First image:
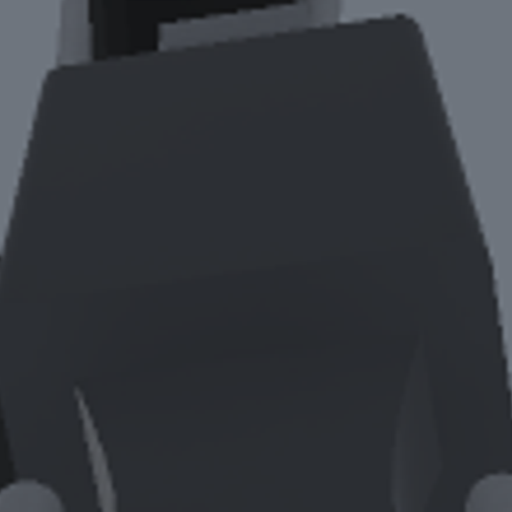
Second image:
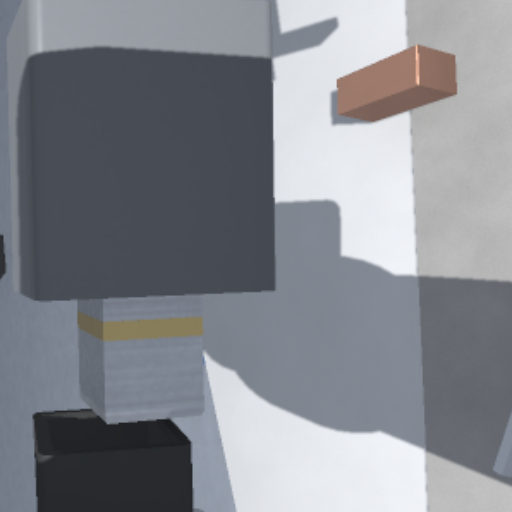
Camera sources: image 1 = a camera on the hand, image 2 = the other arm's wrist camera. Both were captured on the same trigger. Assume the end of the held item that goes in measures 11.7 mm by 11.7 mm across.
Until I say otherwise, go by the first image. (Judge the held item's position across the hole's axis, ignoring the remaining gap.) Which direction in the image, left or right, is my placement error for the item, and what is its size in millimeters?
Right, 4.1 mm
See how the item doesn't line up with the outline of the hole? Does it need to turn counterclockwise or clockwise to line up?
clockwise
